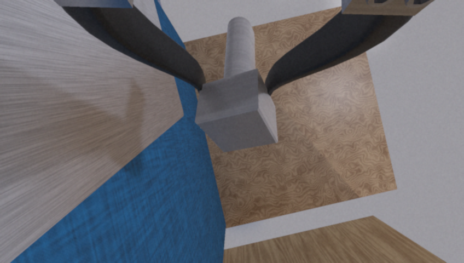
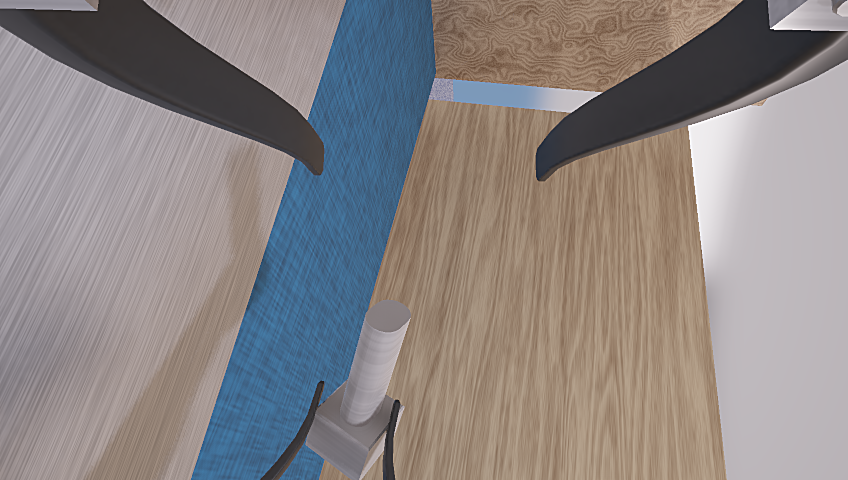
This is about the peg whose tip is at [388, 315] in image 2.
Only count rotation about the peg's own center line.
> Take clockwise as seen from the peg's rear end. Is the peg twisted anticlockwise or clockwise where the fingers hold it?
anticlockwise
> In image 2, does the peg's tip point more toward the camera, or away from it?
toward
